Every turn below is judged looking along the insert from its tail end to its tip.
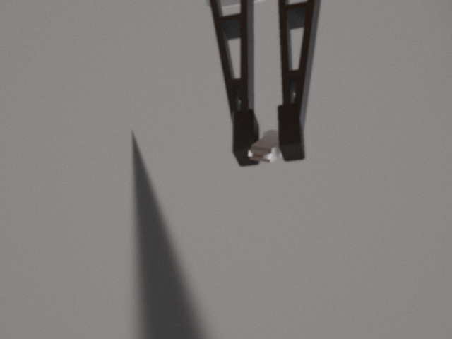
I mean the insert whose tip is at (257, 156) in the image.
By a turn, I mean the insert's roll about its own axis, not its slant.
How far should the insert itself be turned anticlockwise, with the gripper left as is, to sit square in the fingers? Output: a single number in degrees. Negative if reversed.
-16
